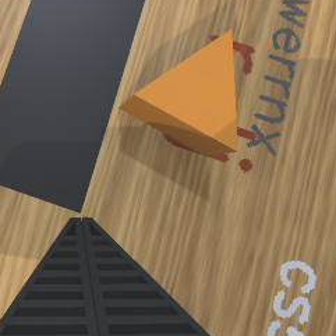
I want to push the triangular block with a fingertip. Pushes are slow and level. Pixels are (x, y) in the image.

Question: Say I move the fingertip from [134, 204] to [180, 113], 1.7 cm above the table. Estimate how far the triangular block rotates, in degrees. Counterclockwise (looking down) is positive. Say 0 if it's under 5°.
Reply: 0
